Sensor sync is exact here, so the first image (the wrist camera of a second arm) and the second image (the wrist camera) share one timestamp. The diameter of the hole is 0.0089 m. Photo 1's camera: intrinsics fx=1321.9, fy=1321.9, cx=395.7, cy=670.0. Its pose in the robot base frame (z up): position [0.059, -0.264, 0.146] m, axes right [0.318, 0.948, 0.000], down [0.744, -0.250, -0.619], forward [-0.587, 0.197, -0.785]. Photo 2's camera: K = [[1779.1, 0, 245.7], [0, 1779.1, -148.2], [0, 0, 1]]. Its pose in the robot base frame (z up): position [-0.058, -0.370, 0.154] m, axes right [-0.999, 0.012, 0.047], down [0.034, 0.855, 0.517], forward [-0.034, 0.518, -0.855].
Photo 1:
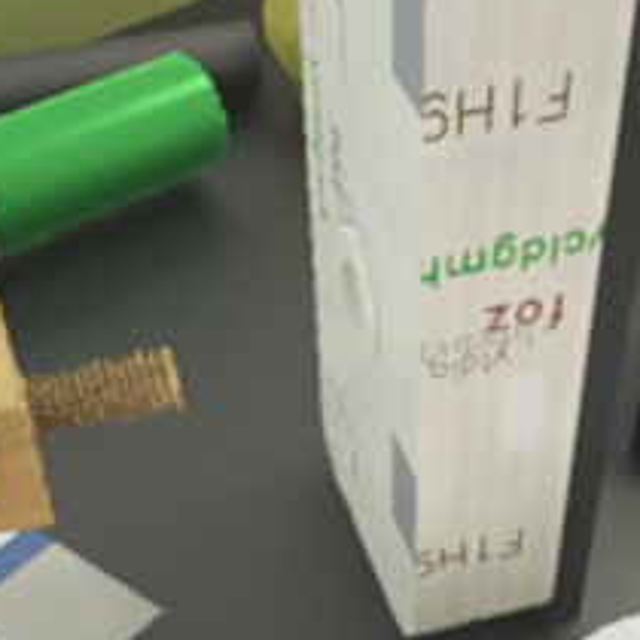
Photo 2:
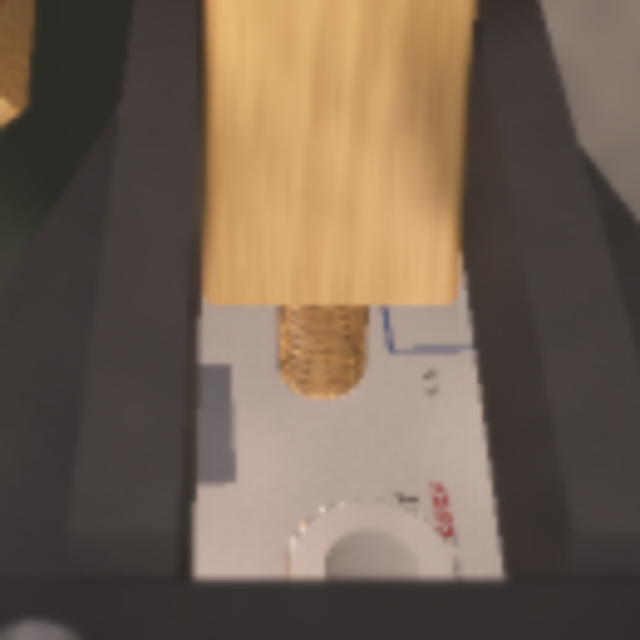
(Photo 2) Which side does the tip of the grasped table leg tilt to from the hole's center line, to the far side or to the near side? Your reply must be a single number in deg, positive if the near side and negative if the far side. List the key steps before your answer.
If it were straight, the grasped table leg would be seen about 43° from end-on
It's seen about 43° from end-on
Its back end leans 43 - 43 = 0°
=> 0
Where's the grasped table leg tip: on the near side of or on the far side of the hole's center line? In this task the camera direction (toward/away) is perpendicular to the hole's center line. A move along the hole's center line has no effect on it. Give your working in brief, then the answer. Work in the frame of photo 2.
Photo 2: tip at [321, 366], hole at [371, 568]
Photo 1: tip at [174, 378], hole at [352, 295]
Let g be the gap along the axis, d the offset away from photo 2's camera, and s the offset to the right in photo 2
s ≈ -5.3 mm
In photo 2 it looks 16.2 mm out along the axis: 0.6 g + 0.8 d + 0.02 s = 16.2
In photo 1 it looks 22.8 mm out along the axis: 0.98 g + 0.15 d + 0.16 s = 22.8
Solving: g = 23.7 mm, d = 2.6 mm
=> Far side
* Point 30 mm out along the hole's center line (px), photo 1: [111, 342]
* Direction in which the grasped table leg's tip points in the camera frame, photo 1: [0.95, -0.24, 0.19]
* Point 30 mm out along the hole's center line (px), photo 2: [384, 341]
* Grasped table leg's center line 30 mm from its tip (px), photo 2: [329, 101]
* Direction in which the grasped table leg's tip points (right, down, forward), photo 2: [0.00, 0.86, 0.52]
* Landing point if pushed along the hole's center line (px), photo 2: [316, 543]
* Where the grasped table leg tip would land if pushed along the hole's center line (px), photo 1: [364, 339]
